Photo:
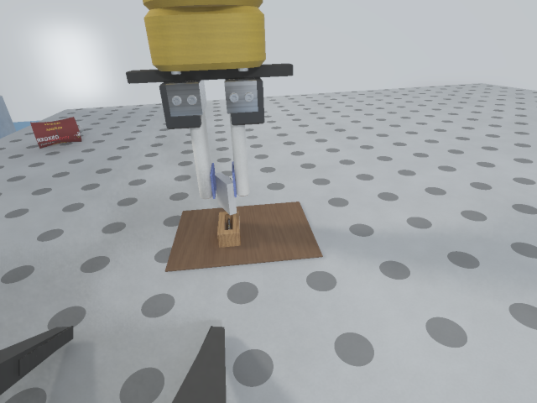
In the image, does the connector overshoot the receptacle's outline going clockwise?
No.

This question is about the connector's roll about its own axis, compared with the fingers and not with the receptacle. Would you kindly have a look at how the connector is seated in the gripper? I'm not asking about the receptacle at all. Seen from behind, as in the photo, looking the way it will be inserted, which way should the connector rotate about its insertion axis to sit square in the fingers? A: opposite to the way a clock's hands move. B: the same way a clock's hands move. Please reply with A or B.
B

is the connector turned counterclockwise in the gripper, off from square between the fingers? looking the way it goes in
yes

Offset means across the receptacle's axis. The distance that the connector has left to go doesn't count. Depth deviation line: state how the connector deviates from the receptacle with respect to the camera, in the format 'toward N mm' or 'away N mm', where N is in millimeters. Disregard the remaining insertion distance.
away 8 mm
